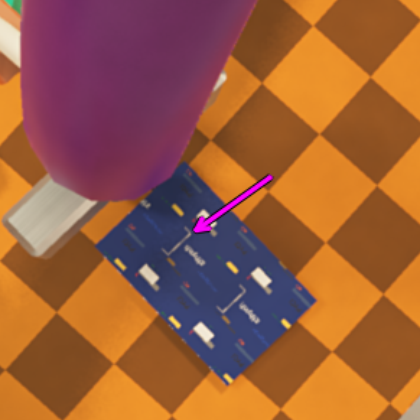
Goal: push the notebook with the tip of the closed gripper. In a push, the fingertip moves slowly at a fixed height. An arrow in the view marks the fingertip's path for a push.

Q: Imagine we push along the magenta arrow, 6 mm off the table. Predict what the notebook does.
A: It slides, and turns counterclockwise by about 15° (seen from above).
